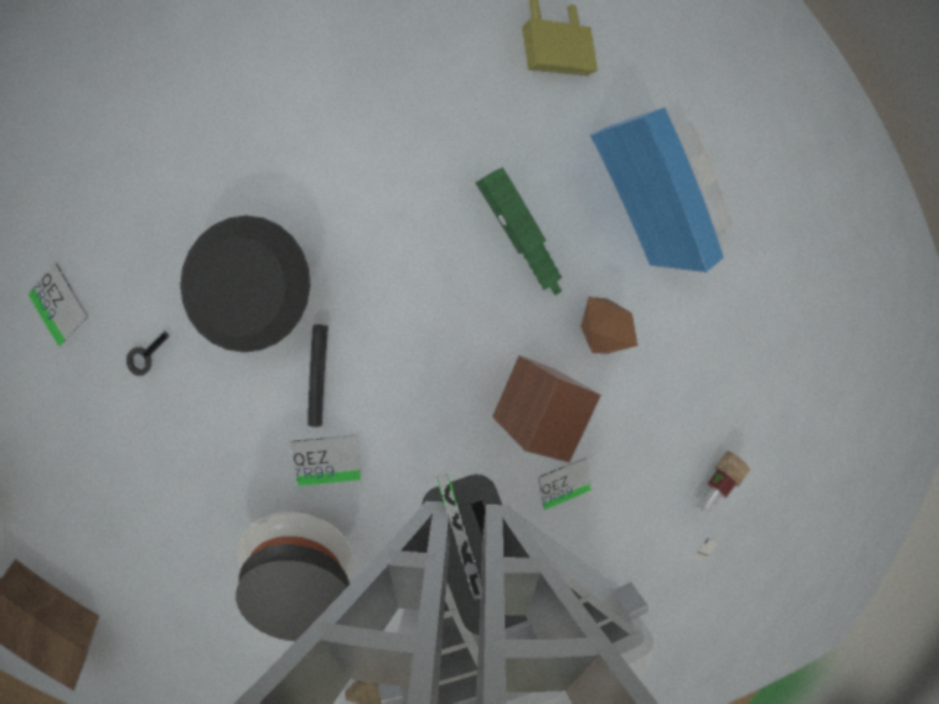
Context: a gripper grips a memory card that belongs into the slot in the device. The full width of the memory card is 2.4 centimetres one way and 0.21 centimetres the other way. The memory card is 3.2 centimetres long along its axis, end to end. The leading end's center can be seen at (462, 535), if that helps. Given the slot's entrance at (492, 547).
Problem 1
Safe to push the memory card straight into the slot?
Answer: Not yet. Turn the memory card 3 degrees anticlockwise, as seen from its tail end. Shift the memory card 8 mm to the right and 3 mm toward the bottom of the picture. Then guide it straight in.

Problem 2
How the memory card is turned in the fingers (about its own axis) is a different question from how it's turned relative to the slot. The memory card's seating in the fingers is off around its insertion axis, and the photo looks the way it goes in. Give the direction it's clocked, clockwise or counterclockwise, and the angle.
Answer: counterclockwise, 20°
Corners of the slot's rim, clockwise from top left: (470, 503), (481, 499), (515, 590), (504, 594)
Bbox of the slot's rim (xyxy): [470, 499, 515, 594]
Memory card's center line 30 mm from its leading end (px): (460, 536)
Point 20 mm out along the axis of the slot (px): (499, 550)
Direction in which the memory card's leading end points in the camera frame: [-0.01, 0.39, 0.92]
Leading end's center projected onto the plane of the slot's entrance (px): (462, 535)
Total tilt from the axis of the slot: 0 degrees
